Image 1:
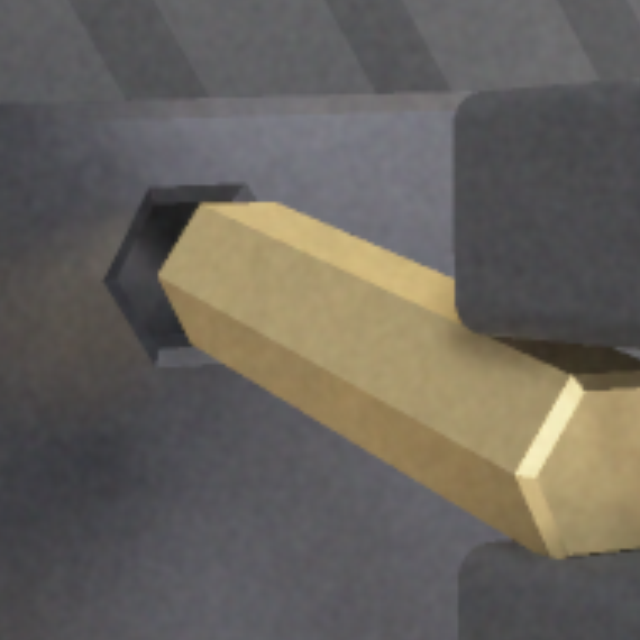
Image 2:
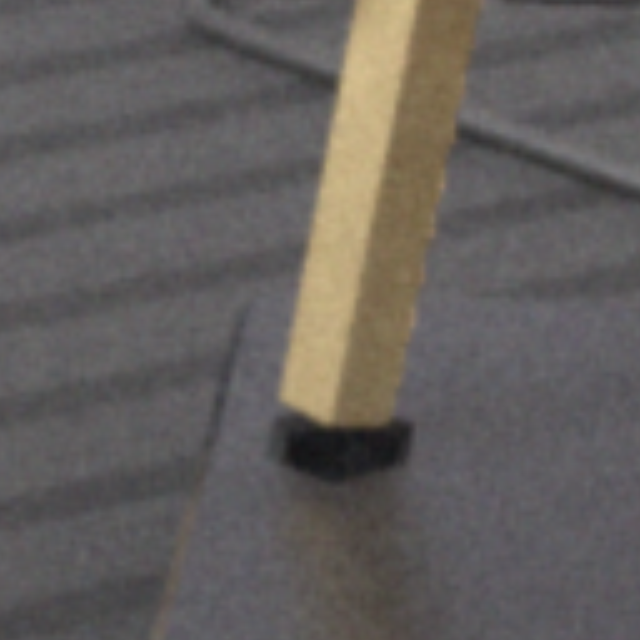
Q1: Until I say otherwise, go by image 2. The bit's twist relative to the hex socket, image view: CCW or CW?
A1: CW

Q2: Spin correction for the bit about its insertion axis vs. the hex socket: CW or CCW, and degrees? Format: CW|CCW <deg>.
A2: CCW 2

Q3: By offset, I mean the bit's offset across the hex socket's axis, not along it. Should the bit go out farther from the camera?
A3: No

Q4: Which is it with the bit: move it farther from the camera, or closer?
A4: Move it closer to the camera, 0.7 mm.

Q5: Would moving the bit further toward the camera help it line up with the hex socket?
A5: Yes

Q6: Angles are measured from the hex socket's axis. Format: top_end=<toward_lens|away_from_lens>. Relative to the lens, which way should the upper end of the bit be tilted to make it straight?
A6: top_end=toward_lens

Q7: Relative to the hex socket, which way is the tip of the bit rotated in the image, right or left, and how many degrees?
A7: Left, 11 degrees

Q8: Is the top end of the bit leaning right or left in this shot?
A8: Right.

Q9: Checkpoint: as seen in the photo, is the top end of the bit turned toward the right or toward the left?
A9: right
